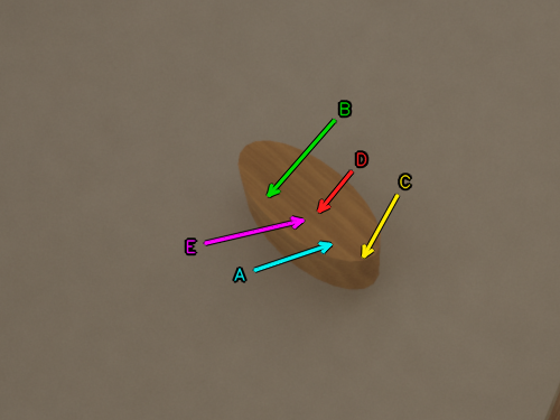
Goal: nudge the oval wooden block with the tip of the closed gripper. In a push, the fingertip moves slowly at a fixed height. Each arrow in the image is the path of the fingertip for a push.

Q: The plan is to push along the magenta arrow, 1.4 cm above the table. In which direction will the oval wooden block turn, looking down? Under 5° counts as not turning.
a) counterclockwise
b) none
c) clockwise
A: b
